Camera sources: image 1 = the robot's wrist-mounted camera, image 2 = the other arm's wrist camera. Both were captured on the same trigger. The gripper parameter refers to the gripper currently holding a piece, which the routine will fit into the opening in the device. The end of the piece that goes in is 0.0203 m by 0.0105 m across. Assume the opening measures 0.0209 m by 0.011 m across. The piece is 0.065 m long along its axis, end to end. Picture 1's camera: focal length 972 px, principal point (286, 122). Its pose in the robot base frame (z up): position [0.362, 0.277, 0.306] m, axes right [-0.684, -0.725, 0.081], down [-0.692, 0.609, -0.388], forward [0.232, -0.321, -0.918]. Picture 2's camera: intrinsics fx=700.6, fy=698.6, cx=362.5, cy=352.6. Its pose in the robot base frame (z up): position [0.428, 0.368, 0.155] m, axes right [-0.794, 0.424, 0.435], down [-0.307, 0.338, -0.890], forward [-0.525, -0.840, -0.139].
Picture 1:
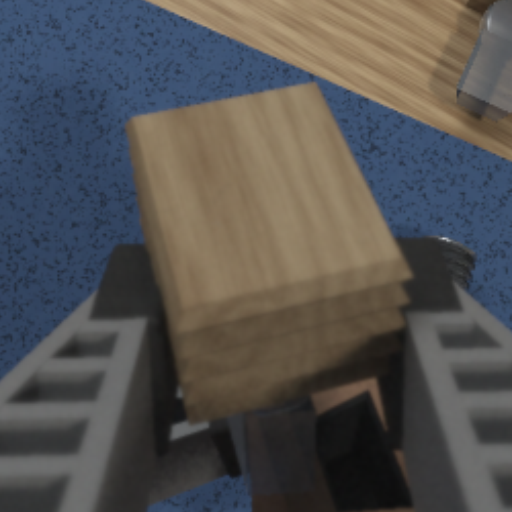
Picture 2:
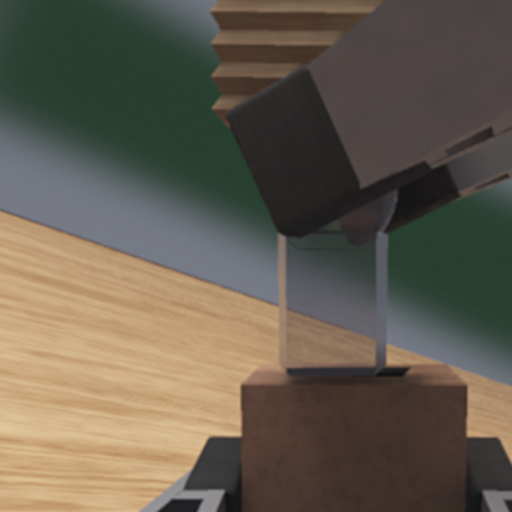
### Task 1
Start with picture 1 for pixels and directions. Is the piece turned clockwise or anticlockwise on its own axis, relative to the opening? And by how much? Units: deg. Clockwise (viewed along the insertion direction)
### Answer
0 degrees
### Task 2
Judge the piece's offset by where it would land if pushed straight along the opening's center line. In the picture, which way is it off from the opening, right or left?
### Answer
left
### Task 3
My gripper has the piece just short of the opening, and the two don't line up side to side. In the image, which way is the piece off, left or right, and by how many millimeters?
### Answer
Left, 15.4 mm
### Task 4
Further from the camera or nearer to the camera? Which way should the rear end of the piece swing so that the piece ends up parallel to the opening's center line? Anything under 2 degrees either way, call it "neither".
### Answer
neither
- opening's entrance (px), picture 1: (356, 455)
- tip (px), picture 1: (266, 447)
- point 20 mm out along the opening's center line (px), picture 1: (362, 390)
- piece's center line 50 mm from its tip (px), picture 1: (259, 257)
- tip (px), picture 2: (331, 371)
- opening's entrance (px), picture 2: (357, 371)
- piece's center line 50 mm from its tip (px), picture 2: (332, 86)
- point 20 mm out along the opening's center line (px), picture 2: (357, 272)
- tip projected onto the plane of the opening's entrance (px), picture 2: (331, 382)
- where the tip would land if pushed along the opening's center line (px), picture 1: (266, 454)
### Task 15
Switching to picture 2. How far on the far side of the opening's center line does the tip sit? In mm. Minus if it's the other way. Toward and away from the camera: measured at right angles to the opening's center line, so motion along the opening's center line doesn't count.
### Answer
-14.6
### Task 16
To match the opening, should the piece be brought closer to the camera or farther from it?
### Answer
Farther
